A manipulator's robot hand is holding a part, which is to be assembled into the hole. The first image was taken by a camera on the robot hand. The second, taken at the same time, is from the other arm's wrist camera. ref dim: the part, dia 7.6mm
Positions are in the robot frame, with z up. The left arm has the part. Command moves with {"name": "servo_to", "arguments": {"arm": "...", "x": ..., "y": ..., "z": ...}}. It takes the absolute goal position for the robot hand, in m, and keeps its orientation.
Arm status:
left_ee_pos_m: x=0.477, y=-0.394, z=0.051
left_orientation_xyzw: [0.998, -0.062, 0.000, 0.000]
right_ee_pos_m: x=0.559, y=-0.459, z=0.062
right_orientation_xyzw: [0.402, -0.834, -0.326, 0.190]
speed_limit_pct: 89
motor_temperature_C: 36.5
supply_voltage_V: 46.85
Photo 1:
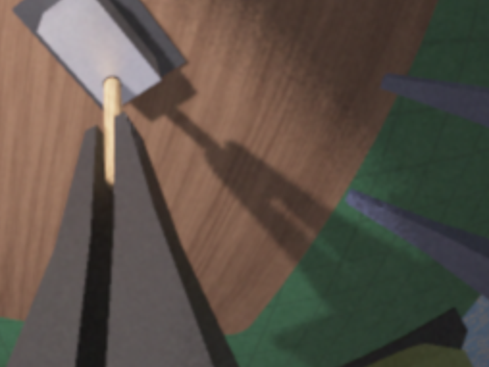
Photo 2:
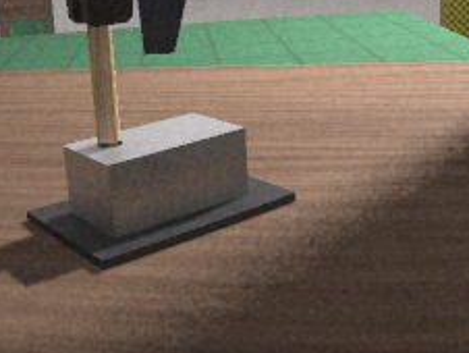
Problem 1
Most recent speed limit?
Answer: 89%

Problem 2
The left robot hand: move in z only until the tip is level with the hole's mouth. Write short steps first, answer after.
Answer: Now at x=0.477, y=-0.394, z=0.051
Move by x=0.000, y=0.000, z=-0.001
x: 0.477 + 0.000 = 0.477
y: -0.394 + 0.000 = -0.394
z: 0.051 - 0.001 = 0.050
Answer: {"name": "servo_to", "arguments": {"arm": "left", "x": 0.477, "y": -0.394, "z": 0.050}}

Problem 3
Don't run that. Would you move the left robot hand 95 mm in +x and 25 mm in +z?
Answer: {"name": "servo_to", "arguments": {"arm": "left", "x": 0.572, "y": -0.394, "z": 0.076}}
